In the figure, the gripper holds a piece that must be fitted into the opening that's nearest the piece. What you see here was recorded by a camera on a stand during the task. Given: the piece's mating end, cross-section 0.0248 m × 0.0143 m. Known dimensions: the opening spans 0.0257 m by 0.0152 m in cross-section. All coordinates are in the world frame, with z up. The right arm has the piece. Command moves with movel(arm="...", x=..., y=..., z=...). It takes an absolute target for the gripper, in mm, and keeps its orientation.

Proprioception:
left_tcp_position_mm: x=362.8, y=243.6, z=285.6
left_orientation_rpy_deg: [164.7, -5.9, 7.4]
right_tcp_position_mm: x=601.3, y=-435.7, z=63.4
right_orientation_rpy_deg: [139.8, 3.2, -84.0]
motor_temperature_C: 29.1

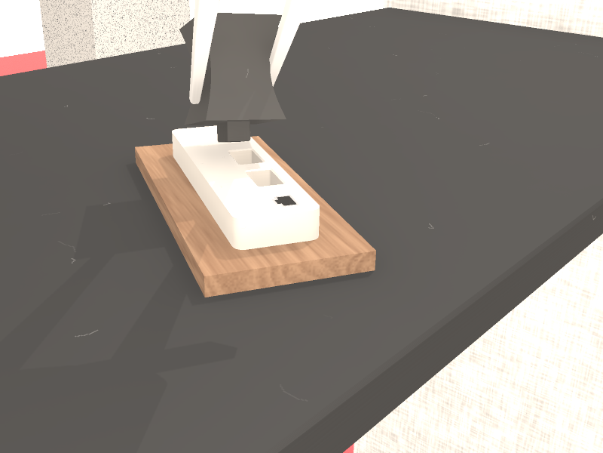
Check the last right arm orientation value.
[139.8, 3.2, -84.0]
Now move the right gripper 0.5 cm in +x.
movel(arm="right", x=606.3, y=-435.7, z=63.4)
